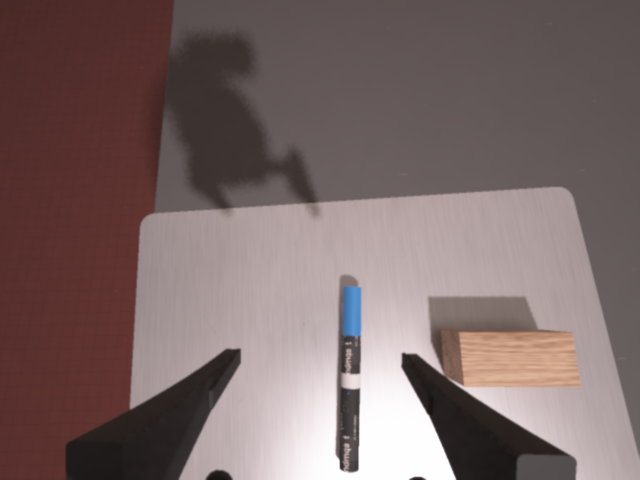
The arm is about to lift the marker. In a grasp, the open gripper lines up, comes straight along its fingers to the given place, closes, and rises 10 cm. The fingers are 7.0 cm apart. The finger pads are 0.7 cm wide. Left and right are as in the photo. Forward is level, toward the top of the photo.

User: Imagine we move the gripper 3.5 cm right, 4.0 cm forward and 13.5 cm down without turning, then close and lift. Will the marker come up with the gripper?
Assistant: Yes

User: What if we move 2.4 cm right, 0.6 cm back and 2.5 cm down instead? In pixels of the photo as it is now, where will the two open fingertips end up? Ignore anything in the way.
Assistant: [300, 361] and [438, 365]

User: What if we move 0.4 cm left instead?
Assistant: [233, 355] and [393, 359]
